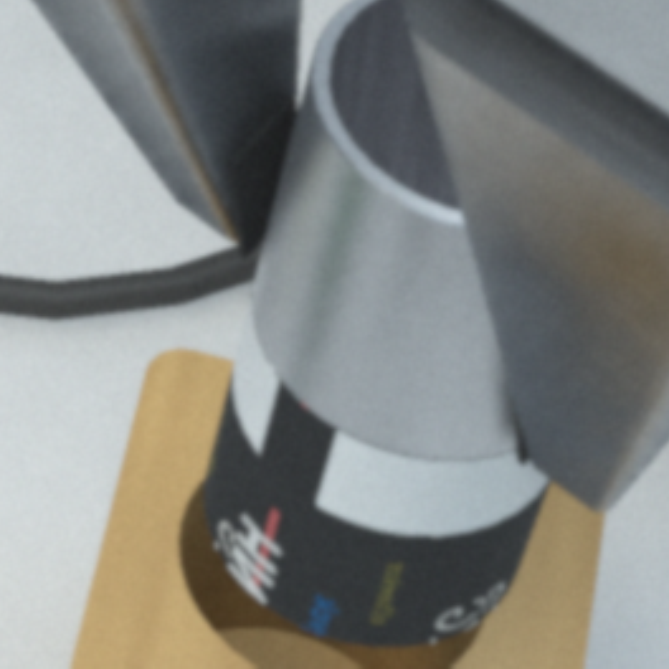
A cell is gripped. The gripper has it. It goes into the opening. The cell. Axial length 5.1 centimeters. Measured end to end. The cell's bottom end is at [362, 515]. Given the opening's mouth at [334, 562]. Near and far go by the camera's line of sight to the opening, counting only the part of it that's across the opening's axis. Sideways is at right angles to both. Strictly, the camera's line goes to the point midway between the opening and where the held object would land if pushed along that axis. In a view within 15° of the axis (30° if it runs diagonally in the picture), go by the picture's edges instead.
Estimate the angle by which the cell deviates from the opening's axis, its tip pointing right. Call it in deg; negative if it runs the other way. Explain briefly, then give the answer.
Tip at [362, 515]
30 mm back along its center line: [436, 276]
If it were straight, that would be at [441, 279]
The difference has a component of 5.7 px left
At about 13.58 px/mm, that's 5.7 / 13.58 = 0.4 mm
Its top leans asin(0.4 / 30) = 1° that way, so its tip points right
Answer: 1
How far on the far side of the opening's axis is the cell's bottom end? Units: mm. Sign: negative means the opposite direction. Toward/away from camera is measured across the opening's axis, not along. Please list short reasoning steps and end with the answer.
Tip at [362, 515], opening at [334, 562]
Gap along the axis ≈ 14.2 mm
Pushed straight in, it lands at [328, 616]
Its miss has a component of 52.5 px closer to the camera
Scale that way ≈ 9.55 px/mm
Offset = 52.5 / 9.55 = 5.5 mm
Answer: -5.5
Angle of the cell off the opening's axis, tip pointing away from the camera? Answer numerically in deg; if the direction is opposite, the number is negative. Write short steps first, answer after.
If it were straight, the cell would be seen about 38° from end-on
It's seen about 39° from end-on
Its top leans 39 - 38 = 1° farther from the camera, so its tip points closer to the camera
Answer: -1
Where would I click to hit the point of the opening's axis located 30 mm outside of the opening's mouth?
[407, 340]
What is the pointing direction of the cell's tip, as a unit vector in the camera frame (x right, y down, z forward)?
[-0.07, 0.71, 0.70]
